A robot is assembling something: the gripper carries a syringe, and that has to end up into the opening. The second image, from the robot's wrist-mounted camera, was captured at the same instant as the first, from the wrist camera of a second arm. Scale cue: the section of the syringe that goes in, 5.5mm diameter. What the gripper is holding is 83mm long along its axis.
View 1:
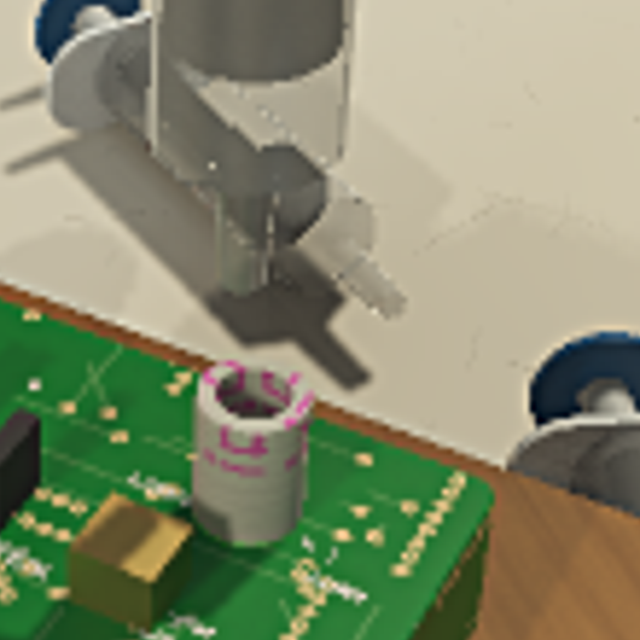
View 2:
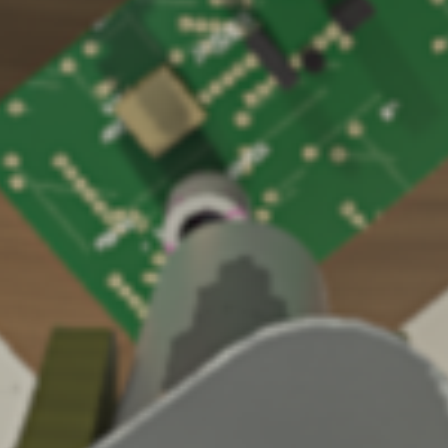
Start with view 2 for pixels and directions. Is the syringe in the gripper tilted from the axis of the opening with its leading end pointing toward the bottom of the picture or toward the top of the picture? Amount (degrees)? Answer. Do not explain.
Down, 1°

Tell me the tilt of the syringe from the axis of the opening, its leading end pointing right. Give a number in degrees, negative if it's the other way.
1

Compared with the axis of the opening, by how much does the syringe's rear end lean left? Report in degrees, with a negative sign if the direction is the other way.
1

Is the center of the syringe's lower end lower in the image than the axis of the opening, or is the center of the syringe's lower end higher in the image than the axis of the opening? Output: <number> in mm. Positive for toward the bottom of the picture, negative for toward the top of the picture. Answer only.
0
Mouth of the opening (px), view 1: (254, 393)
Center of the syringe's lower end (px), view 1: (241, 276)
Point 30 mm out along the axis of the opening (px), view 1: (271, 109)
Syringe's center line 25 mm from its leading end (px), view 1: (252, 38)
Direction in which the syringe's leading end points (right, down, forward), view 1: [-0.02, 0.83, 0.56]
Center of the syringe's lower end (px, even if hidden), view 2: (243, 260)
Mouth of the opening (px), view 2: (207, 237)
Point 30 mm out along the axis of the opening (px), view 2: (202, 317)
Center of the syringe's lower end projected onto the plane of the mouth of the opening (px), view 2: (242, 237)
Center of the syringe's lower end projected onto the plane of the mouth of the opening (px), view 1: (236, 365)

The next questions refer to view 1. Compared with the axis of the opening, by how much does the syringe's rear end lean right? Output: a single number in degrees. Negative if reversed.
0
